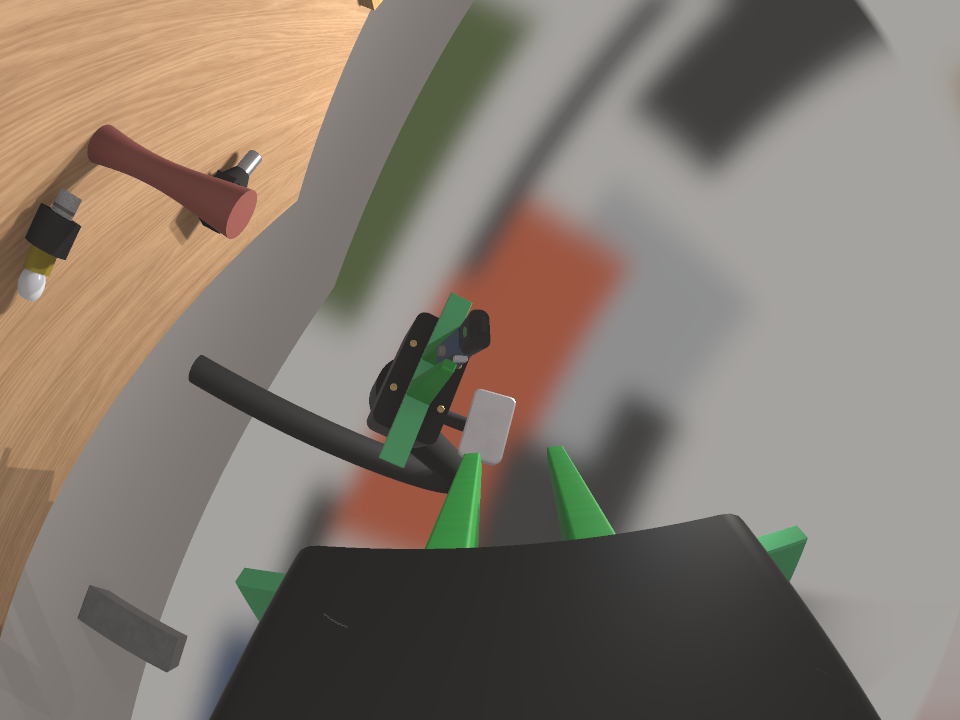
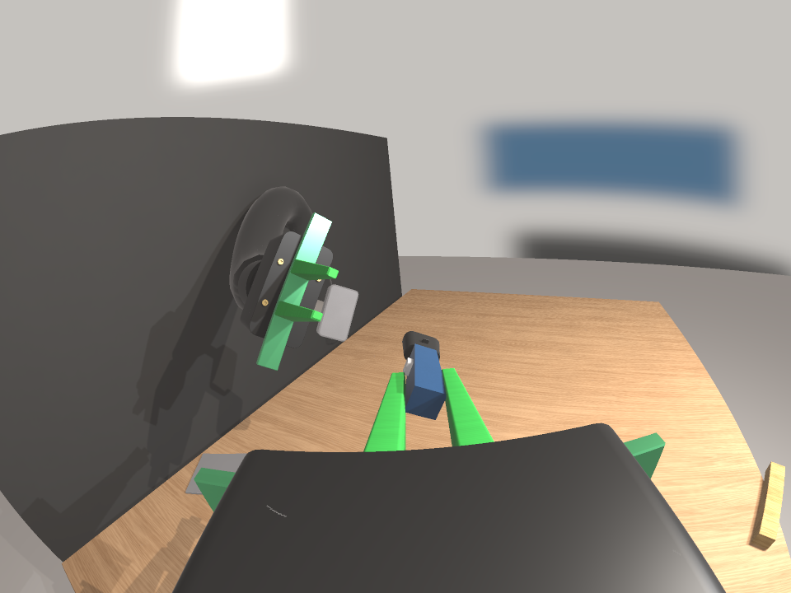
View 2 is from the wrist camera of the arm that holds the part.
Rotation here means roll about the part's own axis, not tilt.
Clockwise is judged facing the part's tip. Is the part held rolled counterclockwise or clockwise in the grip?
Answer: counterclockwise

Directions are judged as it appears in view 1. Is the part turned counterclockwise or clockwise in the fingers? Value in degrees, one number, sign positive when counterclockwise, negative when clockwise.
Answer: +23.7
